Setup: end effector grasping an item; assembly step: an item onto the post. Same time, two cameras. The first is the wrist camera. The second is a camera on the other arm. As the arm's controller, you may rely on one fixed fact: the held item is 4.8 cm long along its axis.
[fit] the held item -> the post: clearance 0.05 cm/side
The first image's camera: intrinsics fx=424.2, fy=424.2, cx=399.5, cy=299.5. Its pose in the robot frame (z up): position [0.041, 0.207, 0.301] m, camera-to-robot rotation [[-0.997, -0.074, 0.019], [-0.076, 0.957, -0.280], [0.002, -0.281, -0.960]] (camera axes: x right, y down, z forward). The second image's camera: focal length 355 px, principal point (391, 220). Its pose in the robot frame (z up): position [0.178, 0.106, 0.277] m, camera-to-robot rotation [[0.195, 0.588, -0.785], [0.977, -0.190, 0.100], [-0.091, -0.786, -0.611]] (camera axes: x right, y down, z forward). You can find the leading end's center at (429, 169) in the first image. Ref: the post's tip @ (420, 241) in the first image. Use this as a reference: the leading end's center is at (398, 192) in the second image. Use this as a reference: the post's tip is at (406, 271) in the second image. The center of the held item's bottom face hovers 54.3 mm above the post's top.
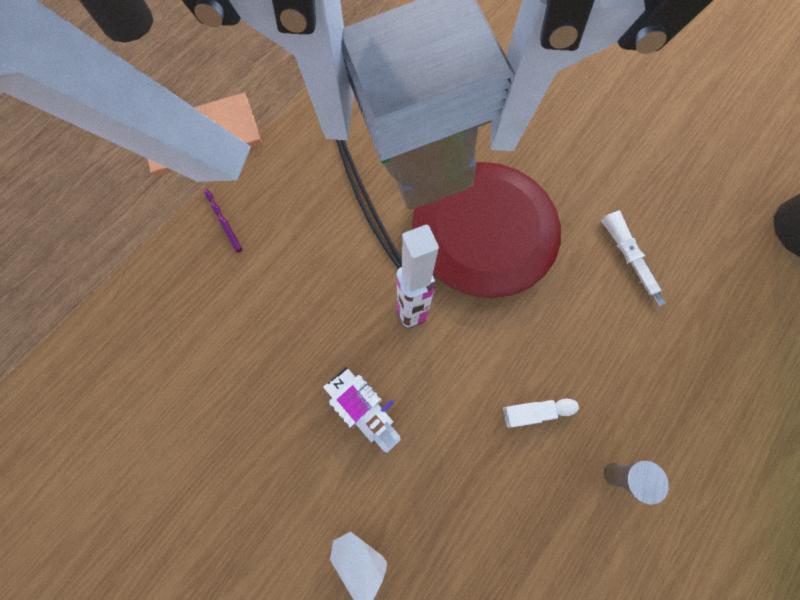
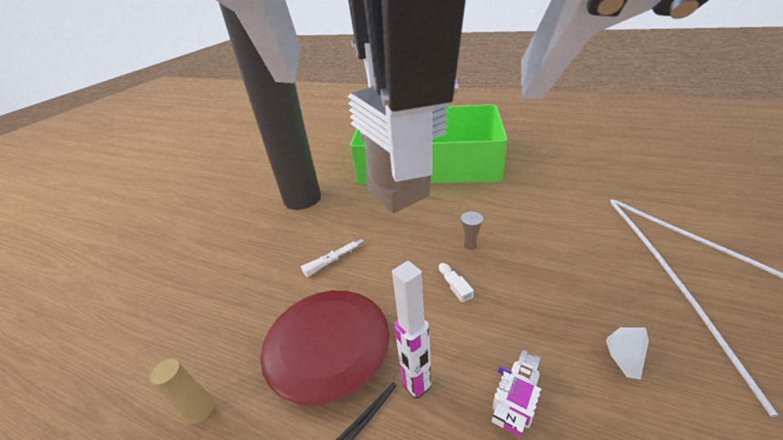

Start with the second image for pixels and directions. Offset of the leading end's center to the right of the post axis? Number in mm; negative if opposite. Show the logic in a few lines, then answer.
Leading end at (398, 192), post at (406, 271)
Gap along the axis ≈ 54.3 mm
Pushed straight on, it lands at (405, 271)
Its miss has a component of 0.7 px to the left
Scale that way ≈ 1.74 px/mm
Offset = 0.7 / 1.74 = 0.4 mm
So: -0.4
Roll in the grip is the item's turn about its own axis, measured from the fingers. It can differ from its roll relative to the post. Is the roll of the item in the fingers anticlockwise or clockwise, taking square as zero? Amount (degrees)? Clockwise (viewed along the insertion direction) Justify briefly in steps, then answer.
Across its leading end, its midline runs from (379, 201) to (416, 184)
Square in the fingers, that would run from (375, 196) to (420, 189)
So it's rolled about 24° anticlockwise
So: 24° anticlockwise
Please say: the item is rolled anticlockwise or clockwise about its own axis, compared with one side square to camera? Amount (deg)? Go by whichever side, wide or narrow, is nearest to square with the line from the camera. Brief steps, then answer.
Across its leading end, its midline runs from (379, 201) to (416, 184)
Square to the camera, that would run from (375, 193) to (421, 192)
So it's rolled about 36° anticlockwise
So: 36° anticlockwise
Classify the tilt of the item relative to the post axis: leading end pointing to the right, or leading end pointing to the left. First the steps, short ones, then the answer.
Leading end at (398, 192)
10 mm back along its center line: (398, 175)
If it were straight, that would be at (396, 174)
The difference has a component of 1.3 px to the right
At about 2.17 px/mm, that's 1.3 / 2.17 = 0.6 mm
Its rear end leans asin(0.6 / 10) = 3° that way, so its leading end points to the left
So: left
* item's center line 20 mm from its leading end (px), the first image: (426, 130)
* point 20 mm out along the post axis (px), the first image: (422, 220)
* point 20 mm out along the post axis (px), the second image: (404, 245)
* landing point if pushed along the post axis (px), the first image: (420, 240)
